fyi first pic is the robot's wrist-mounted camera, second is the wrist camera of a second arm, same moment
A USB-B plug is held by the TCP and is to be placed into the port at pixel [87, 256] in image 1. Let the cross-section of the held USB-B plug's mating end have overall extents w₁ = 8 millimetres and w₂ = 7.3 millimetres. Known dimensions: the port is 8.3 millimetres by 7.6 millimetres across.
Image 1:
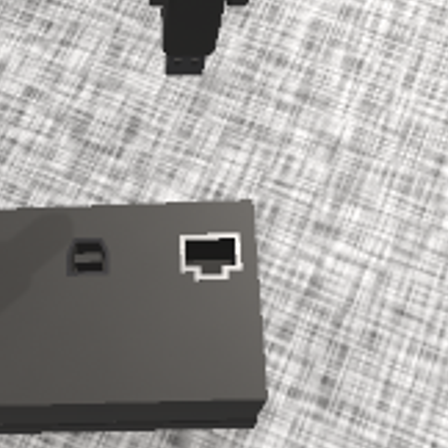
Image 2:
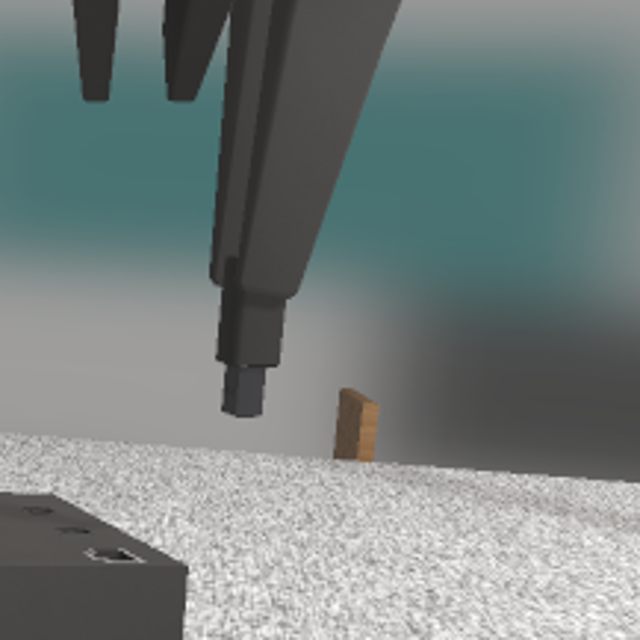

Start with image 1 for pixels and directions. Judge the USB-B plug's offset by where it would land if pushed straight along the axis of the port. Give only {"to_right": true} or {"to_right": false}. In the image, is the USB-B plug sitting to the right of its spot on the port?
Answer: {"to_right": true}

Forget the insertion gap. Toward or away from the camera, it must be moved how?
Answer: Toward the camera

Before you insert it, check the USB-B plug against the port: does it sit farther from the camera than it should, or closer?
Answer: Farther

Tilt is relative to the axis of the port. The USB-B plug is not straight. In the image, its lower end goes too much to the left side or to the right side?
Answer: left

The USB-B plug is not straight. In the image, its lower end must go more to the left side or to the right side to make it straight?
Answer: right

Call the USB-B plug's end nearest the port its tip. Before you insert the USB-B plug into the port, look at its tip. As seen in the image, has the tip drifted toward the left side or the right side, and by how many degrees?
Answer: The left side, 3 degrees
